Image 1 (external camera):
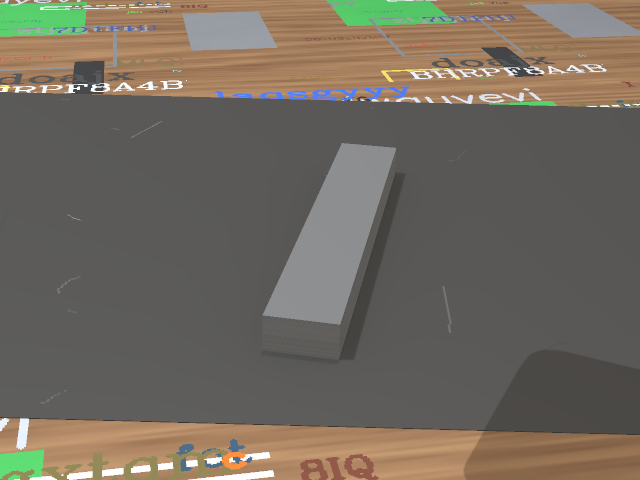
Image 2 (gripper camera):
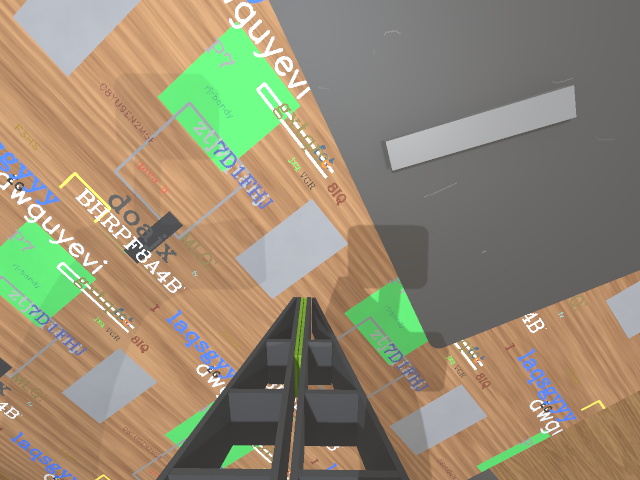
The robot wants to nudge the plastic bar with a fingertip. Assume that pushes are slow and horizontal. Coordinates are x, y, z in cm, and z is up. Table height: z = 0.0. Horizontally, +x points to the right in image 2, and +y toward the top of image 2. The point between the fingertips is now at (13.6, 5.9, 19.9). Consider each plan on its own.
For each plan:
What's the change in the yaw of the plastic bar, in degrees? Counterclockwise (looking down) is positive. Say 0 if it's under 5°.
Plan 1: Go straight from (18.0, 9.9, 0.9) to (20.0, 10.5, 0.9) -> 0
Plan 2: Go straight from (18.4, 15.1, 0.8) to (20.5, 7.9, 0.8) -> 24
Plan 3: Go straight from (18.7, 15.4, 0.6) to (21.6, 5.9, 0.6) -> 35
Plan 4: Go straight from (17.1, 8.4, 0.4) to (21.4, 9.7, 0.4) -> 0
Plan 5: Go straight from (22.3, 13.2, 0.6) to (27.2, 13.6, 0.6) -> 0
